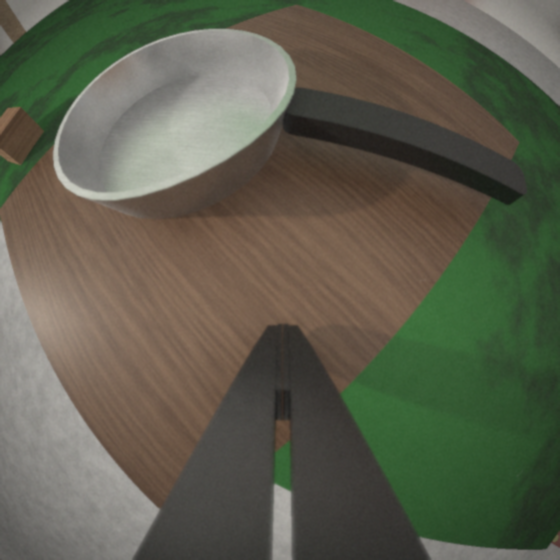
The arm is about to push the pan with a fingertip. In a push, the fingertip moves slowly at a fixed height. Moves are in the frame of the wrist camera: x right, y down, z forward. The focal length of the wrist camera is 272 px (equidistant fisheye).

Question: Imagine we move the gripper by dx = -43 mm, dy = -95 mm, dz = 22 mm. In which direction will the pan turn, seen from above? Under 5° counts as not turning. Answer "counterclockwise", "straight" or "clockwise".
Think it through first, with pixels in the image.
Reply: The push goes from (282, 338) to (203, 149).
In the image, it goes mostly up.
The center of mass is at (191, 118). Projected to the push's height, it's at (194, 125).
The push's line passes through the center of mass.
Pushing up, through the center of mass, slides it with almost no turn.
Answer: straight

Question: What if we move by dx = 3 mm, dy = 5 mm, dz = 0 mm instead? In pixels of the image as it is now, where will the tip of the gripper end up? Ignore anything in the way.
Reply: (289, 350)
